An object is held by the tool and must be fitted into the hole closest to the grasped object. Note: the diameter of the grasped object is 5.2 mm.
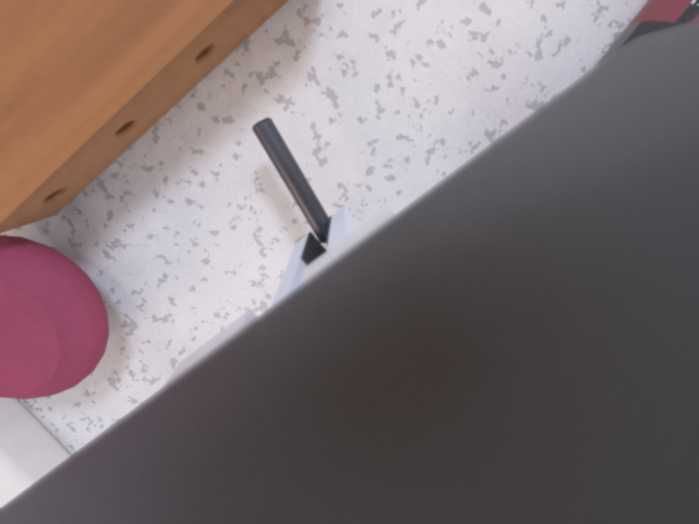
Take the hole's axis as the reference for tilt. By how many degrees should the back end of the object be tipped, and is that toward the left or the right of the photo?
8.8°, toward the right.
